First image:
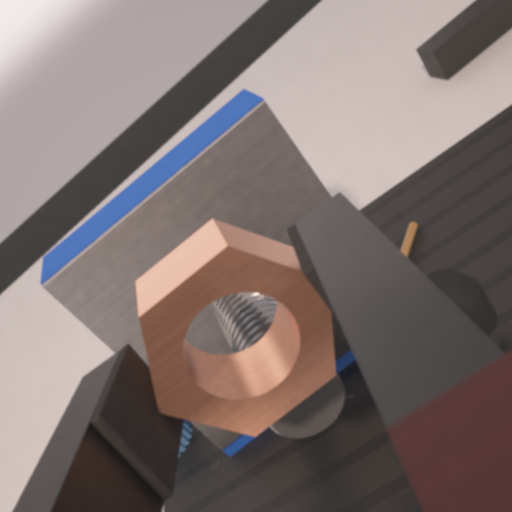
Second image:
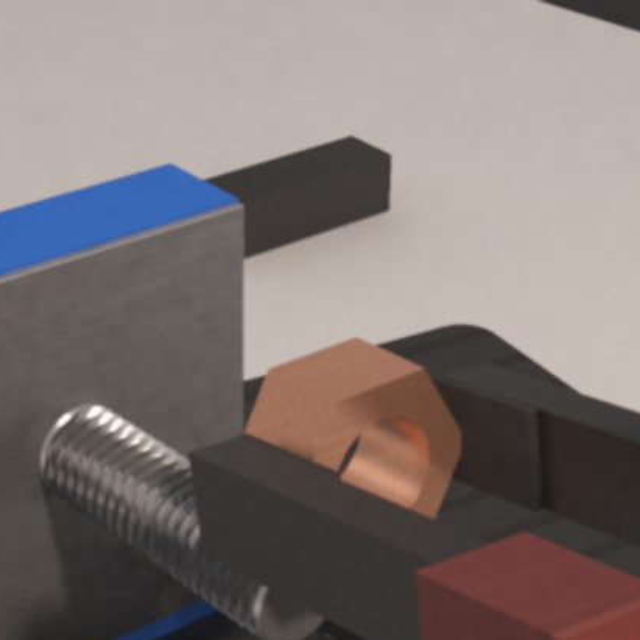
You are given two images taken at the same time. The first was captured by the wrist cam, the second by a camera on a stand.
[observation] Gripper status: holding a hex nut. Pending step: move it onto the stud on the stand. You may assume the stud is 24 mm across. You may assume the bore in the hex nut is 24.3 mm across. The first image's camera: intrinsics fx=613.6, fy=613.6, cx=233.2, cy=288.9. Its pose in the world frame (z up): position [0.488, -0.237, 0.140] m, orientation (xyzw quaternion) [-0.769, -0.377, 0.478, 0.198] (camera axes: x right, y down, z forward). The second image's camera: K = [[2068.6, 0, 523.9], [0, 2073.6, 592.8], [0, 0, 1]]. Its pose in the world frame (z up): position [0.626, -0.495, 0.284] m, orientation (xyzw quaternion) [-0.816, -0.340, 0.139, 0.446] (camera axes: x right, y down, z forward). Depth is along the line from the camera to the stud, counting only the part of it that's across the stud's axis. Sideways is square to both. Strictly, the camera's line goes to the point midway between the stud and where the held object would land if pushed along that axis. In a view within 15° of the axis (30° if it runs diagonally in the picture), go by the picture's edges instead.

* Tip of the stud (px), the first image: [306, 404]
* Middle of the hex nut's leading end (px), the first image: [226, 308]
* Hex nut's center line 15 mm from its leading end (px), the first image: [237, 336]
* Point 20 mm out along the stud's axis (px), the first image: [334, 452]
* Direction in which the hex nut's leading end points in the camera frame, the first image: [-0.17, -0.36, 0.92]
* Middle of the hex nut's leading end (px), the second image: [315, 439]
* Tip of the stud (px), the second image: [299, 599]
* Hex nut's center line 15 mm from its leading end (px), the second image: [364, 465]
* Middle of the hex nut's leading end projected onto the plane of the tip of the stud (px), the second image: [309, 436]
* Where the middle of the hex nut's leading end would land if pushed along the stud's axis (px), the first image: [224, 305]

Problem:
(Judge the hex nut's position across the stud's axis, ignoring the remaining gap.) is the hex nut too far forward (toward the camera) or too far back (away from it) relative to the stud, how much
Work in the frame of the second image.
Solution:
too far forward, 26 mm

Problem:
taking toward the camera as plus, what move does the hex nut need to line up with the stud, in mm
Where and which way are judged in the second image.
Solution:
-26 mm

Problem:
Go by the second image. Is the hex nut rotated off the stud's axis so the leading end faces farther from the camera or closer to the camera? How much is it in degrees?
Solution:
4° farther

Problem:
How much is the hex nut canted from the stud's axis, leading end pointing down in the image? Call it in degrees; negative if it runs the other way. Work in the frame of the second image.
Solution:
+3

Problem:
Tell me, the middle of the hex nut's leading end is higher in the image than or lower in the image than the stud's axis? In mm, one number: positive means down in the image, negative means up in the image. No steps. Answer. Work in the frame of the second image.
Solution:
-29

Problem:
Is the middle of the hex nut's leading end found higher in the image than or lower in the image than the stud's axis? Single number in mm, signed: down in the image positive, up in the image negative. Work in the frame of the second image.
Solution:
-29

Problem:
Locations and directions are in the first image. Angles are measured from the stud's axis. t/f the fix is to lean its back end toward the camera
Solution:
false

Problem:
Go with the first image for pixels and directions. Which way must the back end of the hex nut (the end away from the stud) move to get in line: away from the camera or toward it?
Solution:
Away from the camera
